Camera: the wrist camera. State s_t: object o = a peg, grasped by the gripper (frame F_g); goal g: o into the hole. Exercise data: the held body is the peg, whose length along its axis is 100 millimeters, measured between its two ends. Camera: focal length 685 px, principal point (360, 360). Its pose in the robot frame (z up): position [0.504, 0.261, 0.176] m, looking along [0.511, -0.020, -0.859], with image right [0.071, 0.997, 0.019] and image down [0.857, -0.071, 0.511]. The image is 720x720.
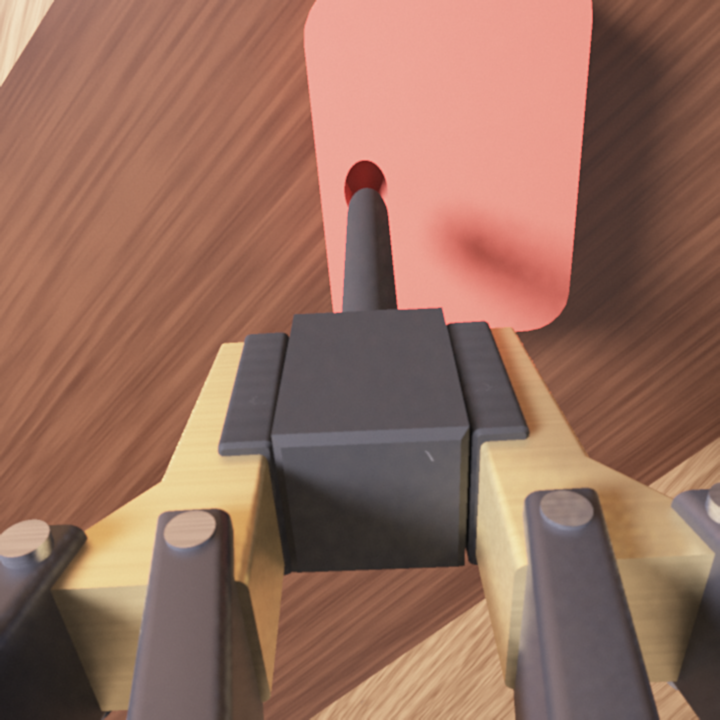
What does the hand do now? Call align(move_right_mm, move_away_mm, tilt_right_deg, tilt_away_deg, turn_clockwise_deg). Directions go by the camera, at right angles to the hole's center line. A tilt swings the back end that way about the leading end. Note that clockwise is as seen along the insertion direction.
align(0.1, -0.1, 1, 0, -1)
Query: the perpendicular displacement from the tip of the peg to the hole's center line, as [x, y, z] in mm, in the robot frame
[-0.1, 0.1, 0.0]
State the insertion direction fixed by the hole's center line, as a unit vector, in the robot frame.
[0.00, 0.00, -1.00]
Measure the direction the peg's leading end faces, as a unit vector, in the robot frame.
[0.00, 0.02, -1.00]
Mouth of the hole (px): (366, 191)
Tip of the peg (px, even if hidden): (367, 218)
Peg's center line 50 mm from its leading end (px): (370, 313)
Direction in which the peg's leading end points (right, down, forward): [0.00, -0.51, 0.86]
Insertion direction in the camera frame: [-0.02, -0.51, 0.86]
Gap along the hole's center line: 21.0 mm
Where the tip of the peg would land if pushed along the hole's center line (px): (365, 191)
